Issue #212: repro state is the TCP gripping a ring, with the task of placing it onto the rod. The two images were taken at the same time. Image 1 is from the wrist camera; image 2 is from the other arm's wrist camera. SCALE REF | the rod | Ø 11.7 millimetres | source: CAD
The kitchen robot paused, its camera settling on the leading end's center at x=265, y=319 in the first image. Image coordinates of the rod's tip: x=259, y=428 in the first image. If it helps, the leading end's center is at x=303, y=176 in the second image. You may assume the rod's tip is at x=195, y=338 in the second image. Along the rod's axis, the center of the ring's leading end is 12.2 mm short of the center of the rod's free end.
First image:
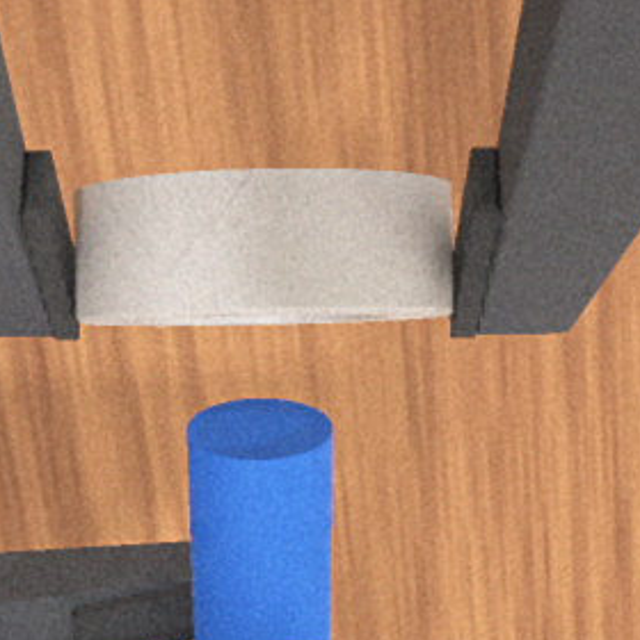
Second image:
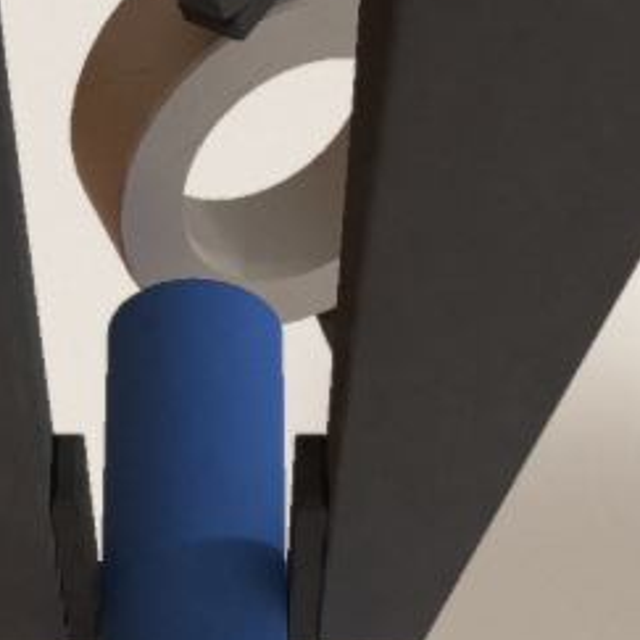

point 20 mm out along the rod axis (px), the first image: x=256, y=183
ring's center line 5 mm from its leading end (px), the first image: x=263, y=249
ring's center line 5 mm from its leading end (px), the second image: x=274, y=130
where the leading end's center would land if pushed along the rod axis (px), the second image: x=306, y=321
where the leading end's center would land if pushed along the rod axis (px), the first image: x=266, y=469
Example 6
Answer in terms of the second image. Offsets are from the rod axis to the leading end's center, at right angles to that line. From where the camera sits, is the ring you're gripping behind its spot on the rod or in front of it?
In front
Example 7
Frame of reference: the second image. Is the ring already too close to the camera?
Yes
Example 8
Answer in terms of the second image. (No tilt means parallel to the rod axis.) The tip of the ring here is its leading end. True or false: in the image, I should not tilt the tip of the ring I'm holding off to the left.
False
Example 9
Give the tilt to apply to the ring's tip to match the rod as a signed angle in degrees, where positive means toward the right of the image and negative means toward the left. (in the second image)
-22°
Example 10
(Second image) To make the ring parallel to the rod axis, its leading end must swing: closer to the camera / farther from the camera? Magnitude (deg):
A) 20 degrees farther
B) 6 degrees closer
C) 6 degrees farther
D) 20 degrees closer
C
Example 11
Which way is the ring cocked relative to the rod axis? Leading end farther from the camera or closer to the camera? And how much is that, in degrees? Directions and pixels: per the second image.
closer, 6 degrees
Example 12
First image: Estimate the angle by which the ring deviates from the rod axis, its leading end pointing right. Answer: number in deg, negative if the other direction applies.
1
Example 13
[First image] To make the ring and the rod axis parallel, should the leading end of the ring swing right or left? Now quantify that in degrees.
left, 1 degree
